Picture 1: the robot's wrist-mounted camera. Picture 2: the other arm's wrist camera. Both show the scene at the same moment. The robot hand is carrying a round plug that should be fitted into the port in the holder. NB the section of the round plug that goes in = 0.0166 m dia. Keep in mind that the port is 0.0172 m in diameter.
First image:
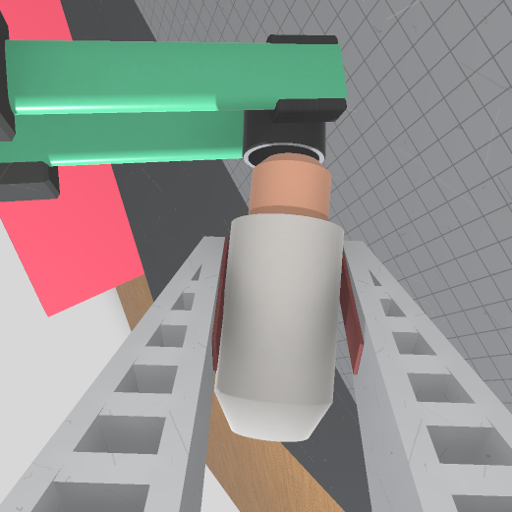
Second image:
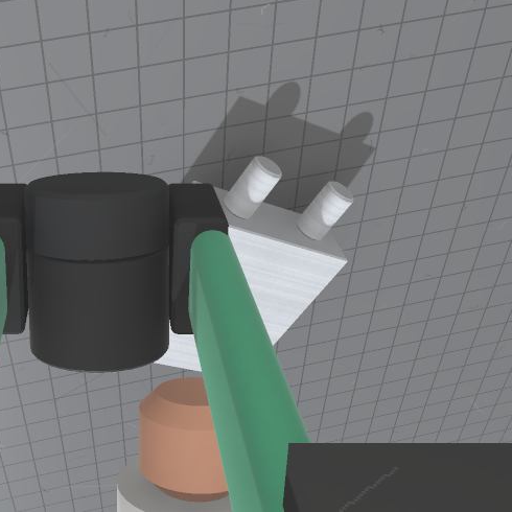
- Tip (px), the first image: (292, 163)
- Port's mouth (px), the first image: (283, 159)
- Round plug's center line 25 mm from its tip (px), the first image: (282, 281)
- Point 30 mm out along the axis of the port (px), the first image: (280, 283)
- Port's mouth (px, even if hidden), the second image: (99, 346)
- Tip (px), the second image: (196, 391)
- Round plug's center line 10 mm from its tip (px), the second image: (195, 456)
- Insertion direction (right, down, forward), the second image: [-0.02, -0.98, -0.21]
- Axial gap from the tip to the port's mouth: 6.4 mm
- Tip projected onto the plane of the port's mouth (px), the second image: (196, 349)
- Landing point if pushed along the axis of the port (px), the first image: (293, 134)
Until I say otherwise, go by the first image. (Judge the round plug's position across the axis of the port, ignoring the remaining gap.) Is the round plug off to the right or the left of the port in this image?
The right
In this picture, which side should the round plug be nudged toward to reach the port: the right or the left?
It should be nudged toward the left.
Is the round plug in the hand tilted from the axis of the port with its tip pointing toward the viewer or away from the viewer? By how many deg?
0.3 degrees away
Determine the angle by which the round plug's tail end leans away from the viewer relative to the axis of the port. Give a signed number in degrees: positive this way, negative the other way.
-0.3
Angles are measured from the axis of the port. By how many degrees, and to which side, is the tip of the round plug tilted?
3.5° to the right
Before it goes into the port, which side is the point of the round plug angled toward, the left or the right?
It's angled toward the right.
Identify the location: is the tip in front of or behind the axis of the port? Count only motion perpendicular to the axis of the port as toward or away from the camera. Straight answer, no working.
In front
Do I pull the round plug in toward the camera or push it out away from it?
Push it out away from the camera, 13.8 mm.
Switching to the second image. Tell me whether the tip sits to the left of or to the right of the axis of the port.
Right
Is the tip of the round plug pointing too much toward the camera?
No
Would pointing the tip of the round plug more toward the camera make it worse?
No
